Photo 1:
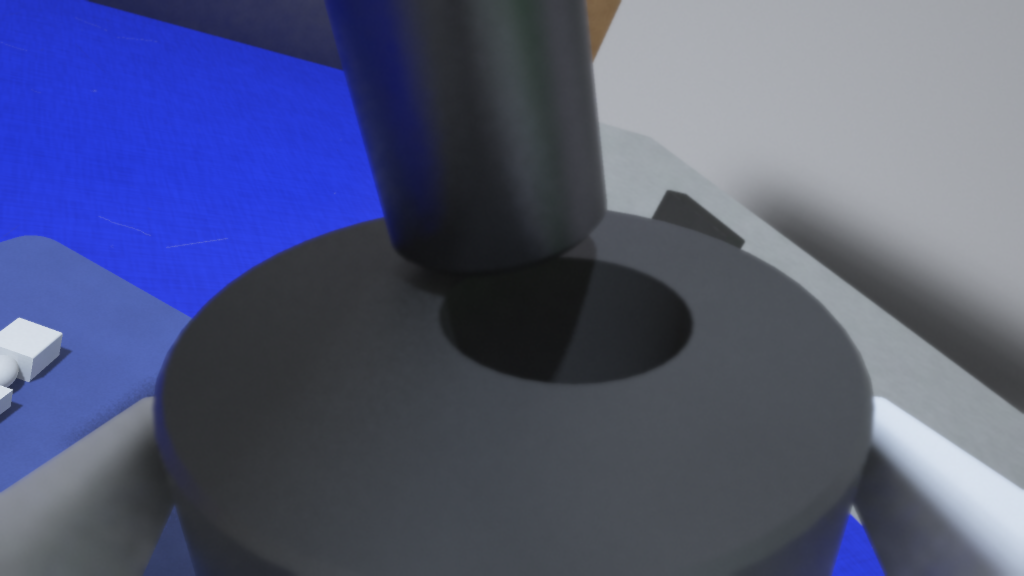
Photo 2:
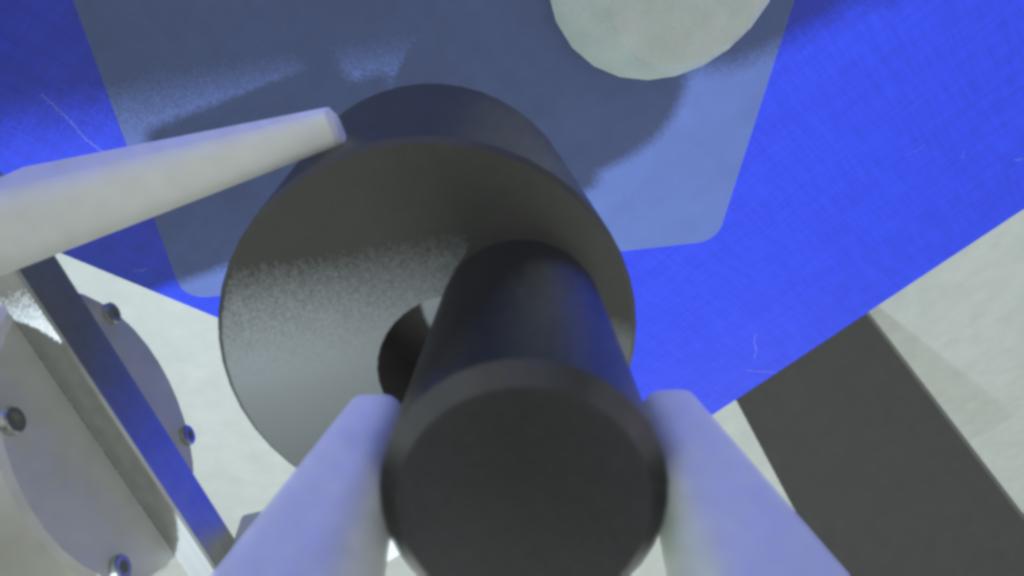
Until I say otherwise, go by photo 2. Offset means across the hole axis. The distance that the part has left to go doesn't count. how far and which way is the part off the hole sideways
13 mm right
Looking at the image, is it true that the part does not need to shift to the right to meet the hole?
Yes
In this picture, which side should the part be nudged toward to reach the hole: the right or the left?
It should be nudged toward the left.
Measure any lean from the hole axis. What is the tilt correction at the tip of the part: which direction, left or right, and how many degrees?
Left, 4.5°
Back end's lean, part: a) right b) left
b
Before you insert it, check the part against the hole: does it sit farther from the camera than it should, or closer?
Closer
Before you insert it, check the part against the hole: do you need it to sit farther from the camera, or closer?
Farther
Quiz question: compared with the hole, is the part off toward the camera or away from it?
Toward it
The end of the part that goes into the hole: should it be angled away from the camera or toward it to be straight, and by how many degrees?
Toward the camera, 8.4°
